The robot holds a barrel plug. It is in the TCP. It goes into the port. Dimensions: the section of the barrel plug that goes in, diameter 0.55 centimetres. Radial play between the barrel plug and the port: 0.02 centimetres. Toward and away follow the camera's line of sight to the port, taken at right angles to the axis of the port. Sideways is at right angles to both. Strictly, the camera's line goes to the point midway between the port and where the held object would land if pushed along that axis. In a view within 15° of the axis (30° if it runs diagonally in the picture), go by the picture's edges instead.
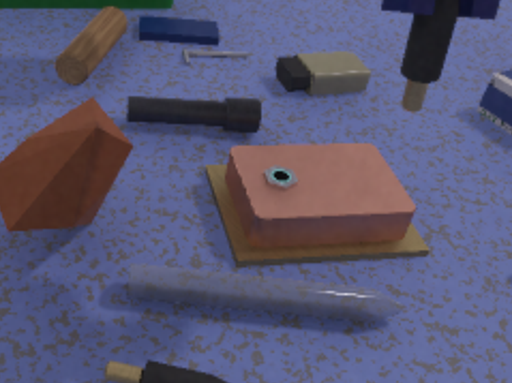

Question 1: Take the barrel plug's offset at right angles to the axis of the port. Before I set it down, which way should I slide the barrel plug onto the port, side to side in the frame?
Left
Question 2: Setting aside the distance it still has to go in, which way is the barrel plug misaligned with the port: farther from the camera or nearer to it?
Nearer
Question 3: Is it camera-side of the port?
Yes.
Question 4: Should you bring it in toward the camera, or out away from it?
Out away from it
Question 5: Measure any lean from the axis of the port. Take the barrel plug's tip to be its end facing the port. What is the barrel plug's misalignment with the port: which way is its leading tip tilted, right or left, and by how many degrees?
Right, 5 degrees
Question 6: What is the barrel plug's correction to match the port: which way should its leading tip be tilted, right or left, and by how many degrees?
Left, 5 degrees
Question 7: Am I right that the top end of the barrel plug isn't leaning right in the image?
Yes
